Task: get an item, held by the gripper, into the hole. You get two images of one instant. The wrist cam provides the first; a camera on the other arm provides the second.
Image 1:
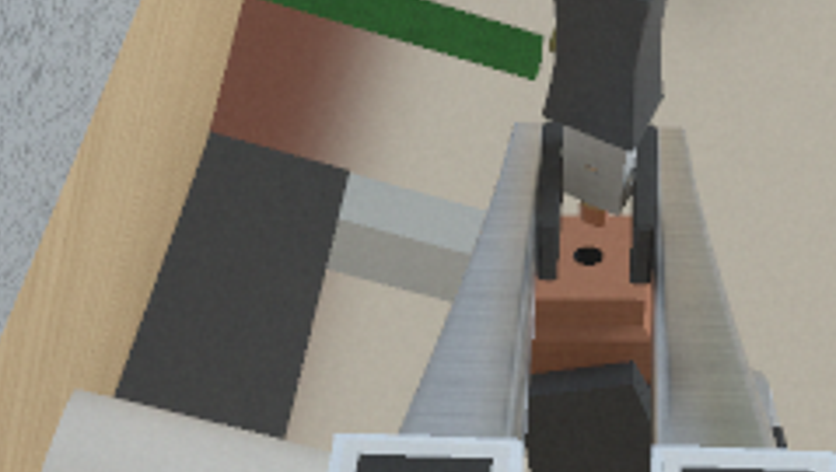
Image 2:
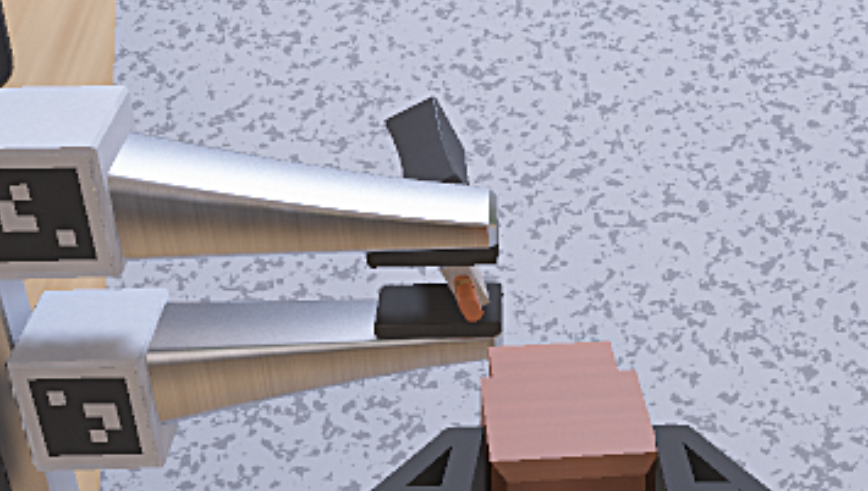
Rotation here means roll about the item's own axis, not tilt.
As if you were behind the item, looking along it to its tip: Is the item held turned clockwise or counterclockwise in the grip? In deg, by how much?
Clockwise, 23 degrees
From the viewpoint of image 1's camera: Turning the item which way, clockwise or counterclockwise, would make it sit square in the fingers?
Counterclockwise
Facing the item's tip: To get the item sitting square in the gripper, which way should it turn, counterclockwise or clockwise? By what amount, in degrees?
Clockwise, 23 degrees
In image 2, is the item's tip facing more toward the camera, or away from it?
Toward
